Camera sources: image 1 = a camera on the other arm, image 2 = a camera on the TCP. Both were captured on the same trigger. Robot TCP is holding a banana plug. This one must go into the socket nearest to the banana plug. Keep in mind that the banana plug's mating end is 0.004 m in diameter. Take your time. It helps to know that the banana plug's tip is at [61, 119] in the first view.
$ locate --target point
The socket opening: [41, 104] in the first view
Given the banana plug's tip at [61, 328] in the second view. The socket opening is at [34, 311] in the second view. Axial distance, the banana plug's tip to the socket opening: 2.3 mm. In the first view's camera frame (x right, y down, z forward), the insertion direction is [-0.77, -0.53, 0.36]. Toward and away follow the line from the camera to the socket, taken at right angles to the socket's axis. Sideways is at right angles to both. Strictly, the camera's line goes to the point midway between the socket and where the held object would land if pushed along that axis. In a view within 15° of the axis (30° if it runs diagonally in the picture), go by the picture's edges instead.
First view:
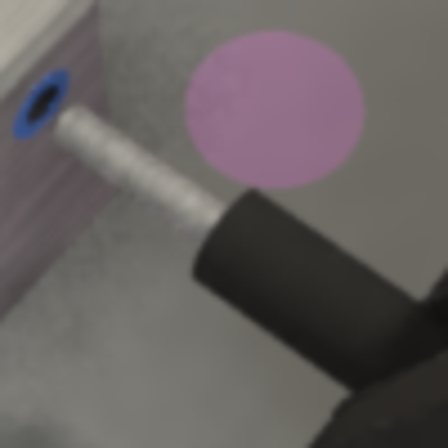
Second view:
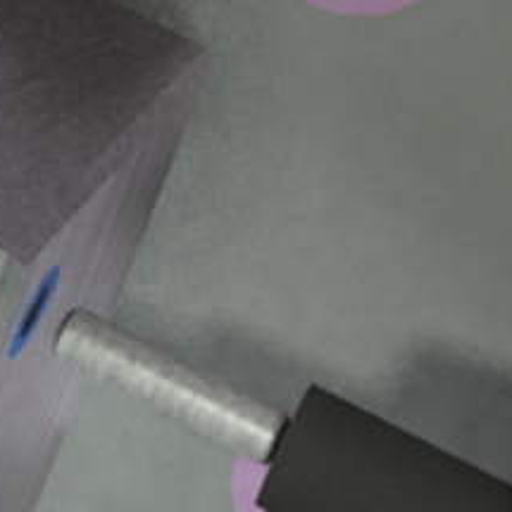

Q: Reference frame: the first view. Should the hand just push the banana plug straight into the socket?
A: Yes. It's lined up and straight, so push it straight in.
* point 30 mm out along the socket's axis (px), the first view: [315, 303]
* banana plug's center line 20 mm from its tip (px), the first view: [244, 247]
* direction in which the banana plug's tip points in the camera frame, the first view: [-0.78, -0.52, 0.36]
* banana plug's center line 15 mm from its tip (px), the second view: [245, 423]
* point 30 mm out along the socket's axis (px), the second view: [406, 511]
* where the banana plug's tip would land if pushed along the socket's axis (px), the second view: [33, 313]
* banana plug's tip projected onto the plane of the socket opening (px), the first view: [41, 105]
